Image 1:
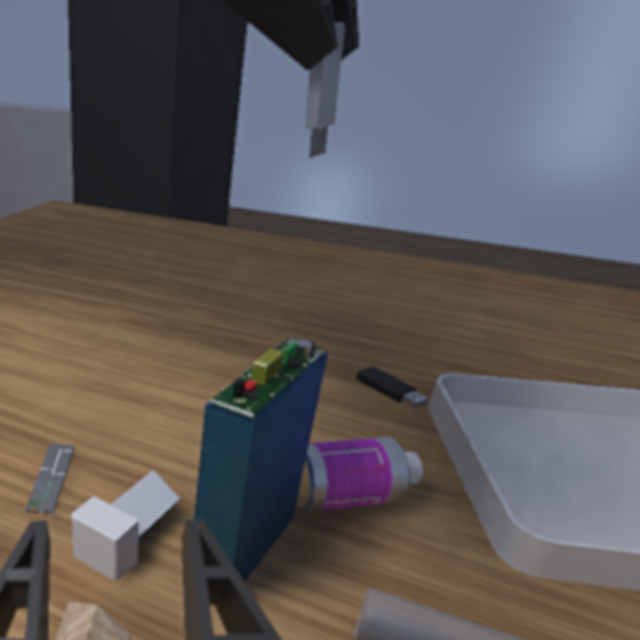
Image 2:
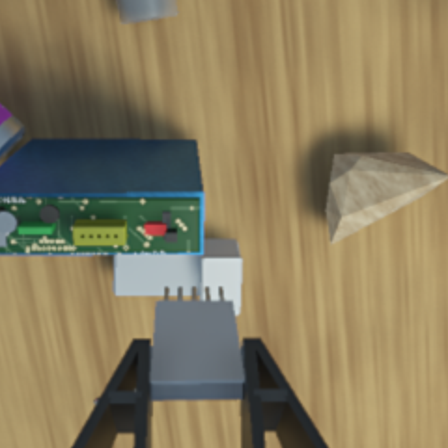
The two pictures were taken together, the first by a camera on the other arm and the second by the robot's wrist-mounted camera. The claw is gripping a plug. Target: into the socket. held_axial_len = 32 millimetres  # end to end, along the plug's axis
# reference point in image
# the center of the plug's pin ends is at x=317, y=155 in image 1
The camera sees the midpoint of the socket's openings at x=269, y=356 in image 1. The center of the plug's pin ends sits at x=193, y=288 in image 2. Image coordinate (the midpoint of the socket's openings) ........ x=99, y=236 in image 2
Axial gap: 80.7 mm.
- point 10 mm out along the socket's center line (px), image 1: x=272, y=333
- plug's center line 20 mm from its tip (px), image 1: x=324, y=77
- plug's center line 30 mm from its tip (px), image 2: x=197, y=382
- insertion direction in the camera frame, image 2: [-0.04, -0.30, 0.95]
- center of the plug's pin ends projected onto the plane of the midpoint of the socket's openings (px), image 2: x=188, y=185
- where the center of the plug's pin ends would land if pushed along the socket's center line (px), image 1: x=276, y=395
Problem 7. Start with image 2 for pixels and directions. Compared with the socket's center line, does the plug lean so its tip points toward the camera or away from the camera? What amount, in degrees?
toward, 5.0 degrees
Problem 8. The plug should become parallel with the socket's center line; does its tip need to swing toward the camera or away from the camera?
away
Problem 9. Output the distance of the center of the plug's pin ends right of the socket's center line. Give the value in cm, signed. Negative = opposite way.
+2.39
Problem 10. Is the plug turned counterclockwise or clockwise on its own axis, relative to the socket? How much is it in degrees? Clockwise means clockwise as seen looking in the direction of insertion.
0.0 degrees
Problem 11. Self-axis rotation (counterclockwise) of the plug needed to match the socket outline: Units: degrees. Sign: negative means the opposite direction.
0.0
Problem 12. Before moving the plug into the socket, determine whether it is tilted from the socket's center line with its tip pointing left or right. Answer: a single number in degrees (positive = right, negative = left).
-0.9
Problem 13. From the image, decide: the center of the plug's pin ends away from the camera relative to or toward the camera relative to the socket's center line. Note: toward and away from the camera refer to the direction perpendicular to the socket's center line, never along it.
toward
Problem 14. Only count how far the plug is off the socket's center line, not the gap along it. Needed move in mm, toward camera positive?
-21.1 mm
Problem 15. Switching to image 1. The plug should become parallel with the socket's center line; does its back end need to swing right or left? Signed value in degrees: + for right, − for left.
+4.7
